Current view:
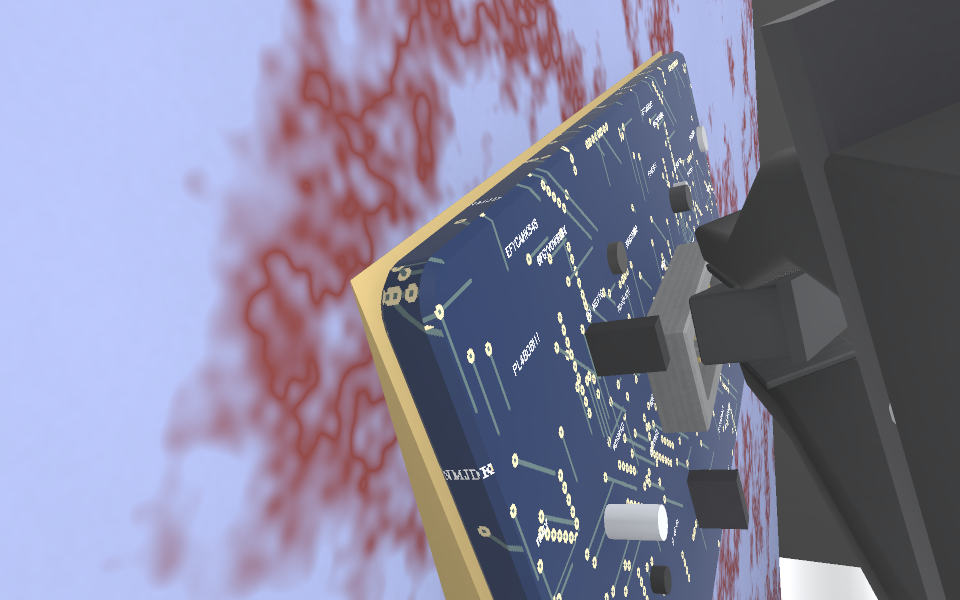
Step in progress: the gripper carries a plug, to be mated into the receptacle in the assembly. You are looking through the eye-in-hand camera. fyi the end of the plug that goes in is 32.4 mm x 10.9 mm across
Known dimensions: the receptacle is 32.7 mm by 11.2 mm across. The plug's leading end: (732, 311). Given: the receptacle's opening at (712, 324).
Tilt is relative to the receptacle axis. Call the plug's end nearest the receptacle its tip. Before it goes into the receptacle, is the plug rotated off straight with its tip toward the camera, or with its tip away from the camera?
It's rotated with its tip away from the camera.

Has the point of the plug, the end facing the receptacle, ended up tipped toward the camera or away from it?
Away from it

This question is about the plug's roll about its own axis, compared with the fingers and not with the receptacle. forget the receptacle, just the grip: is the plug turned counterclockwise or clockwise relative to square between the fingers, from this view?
clockwise

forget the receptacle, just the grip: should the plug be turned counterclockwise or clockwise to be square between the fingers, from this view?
counterclockwise

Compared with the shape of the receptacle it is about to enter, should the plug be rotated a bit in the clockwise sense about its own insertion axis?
No

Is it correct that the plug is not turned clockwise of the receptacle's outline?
No

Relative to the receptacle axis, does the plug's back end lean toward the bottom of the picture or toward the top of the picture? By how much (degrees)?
0°

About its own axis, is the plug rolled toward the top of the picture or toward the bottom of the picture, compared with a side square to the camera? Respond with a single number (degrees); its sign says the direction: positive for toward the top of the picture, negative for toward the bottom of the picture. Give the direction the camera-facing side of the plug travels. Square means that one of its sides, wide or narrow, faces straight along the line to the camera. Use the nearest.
-8
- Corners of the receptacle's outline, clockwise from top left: (716, 259), (728, 312), (708, 403), (692, 340)
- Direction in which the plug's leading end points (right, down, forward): [-0.74, 0.14, 0.66]
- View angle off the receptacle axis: 79°
